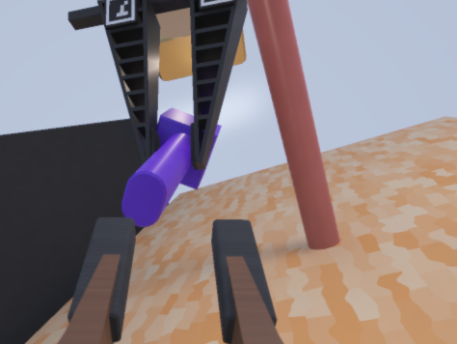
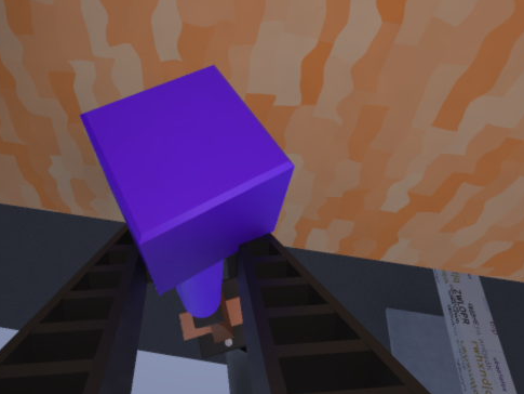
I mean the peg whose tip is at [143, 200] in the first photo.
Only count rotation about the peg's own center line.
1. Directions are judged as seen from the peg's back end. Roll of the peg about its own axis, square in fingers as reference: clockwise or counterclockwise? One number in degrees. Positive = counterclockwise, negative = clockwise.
+26
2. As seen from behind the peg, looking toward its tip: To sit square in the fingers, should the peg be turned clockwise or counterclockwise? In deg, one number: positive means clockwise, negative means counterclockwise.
+26
